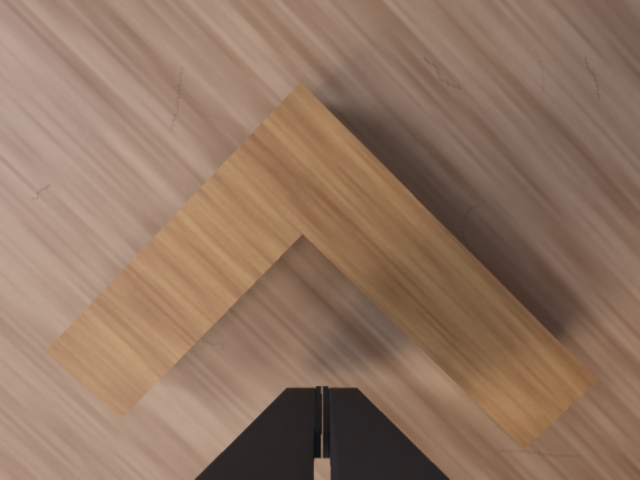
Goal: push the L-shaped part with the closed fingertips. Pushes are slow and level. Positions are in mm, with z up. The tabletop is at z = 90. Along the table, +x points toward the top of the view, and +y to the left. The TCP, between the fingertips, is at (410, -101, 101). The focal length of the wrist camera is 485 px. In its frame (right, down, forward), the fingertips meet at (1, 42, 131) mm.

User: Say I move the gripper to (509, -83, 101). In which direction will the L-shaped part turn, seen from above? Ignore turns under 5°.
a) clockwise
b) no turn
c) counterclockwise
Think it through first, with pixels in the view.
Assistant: The push goes from (322, 396) to (249, 13).
In the view, it goes mostly up.
The center of mass is at (321, 272).
The push's line passes left of the center of mass.
Pushing up, left of the center of mass, turns it clockwise.
Answer: a

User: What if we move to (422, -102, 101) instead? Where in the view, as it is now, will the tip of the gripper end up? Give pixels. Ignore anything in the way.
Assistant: (328, 352)

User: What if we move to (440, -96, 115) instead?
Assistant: (302, 299)

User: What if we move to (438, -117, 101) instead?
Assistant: (382, 295)
